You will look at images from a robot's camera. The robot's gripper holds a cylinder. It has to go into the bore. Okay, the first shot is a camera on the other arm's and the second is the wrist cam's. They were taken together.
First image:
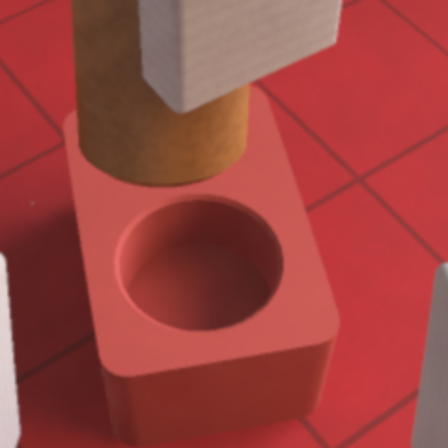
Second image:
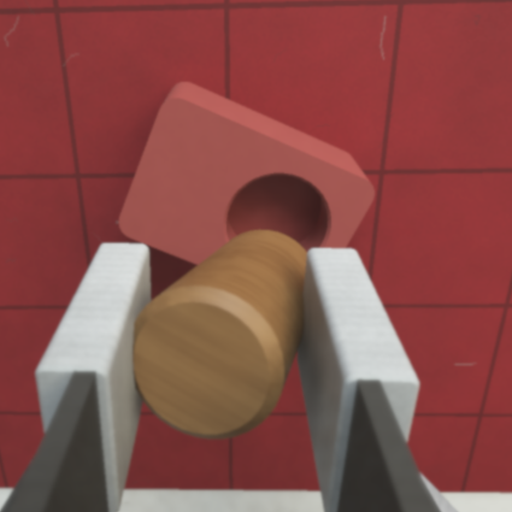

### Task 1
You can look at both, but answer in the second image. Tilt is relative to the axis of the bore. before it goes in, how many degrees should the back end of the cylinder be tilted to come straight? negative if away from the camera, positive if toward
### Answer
-14°
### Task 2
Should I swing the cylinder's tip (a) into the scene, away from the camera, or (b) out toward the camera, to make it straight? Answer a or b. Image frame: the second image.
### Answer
b
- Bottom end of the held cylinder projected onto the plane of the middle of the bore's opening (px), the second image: (259, 237)
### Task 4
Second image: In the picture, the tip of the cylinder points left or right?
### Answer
right
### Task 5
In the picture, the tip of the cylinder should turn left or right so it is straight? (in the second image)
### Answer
left
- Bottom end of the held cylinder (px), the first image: (162, 149)
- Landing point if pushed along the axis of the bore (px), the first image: (166, 251)
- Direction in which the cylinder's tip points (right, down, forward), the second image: [0.28, -0.26, 0.93]
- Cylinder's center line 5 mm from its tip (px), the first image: (162, 122)
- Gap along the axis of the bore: 28.2 mm
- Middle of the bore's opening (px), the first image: (199, 260)
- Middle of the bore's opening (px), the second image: (277, 225)
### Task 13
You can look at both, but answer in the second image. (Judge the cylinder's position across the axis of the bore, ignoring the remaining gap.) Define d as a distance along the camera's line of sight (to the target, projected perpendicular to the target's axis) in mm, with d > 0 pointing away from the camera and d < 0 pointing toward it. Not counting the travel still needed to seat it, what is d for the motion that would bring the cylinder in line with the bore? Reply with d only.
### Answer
-2.9
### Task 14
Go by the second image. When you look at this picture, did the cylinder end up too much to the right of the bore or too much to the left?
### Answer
left
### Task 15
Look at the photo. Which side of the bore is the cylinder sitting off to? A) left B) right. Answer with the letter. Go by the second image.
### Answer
A
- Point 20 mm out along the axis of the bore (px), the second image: (282, 254)
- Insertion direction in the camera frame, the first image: [0.00, 0.52, 0.85]
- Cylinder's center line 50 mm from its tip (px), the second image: (206, 359)
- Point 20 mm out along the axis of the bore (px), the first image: (199, 190)
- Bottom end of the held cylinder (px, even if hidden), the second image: (264, 281)
